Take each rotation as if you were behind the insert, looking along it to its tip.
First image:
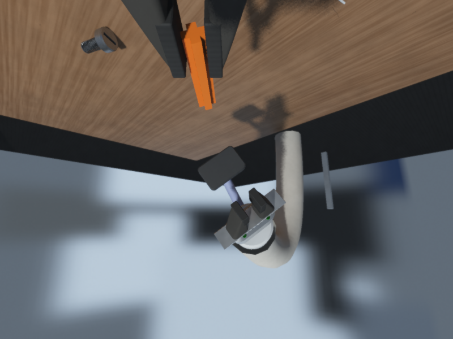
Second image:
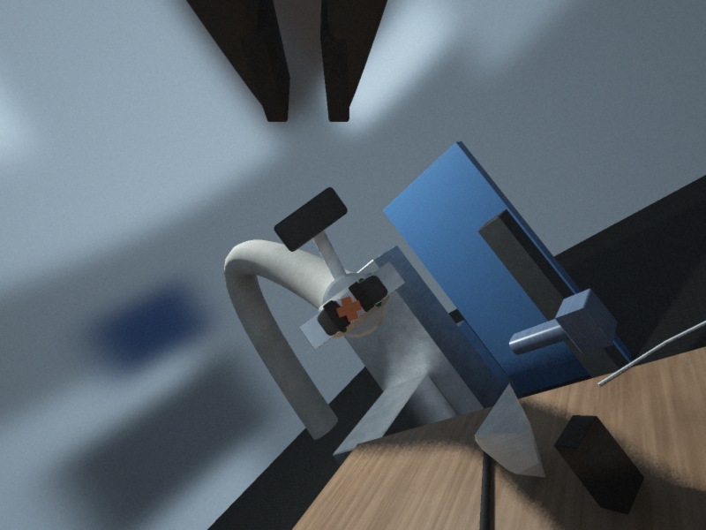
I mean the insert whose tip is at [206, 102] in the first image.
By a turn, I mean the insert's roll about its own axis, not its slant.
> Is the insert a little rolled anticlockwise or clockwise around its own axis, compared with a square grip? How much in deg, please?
16 deg anticlockwise
